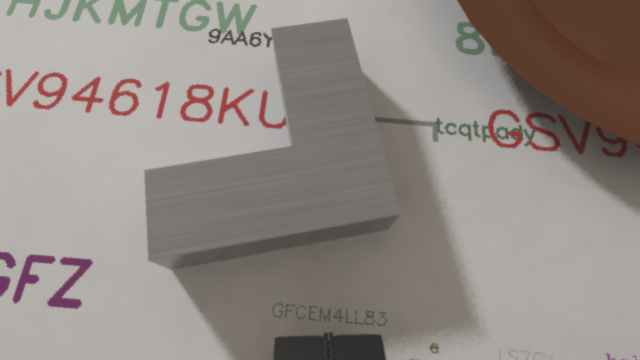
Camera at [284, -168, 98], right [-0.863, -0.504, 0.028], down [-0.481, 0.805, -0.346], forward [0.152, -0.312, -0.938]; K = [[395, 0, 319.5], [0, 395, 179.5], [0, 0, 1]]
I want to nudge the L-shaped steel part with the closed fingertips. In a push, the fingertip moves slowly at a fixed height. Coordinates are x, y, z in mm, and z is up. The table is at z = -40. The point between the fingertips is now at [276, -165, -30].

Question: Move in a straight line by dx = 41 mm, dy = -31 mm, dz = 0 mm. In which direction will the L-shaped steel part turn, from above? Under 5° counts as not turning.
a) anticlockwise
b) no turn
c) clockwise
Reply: c

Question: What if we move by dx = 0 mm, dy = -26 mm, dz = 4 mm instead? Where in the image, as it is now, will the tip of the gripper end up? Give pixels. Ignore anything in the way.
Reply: [369, 271]
